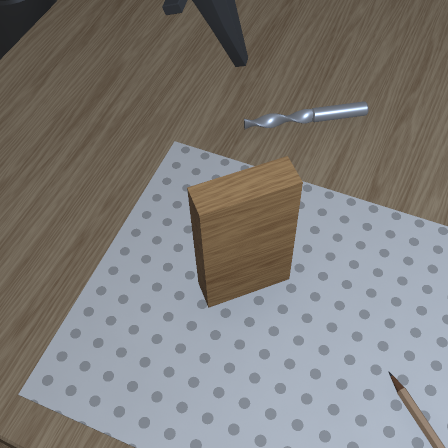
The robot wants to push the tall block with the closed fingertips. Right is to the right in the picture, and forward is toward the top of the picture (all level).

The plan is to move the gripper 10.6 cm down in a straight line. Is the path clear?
Yes
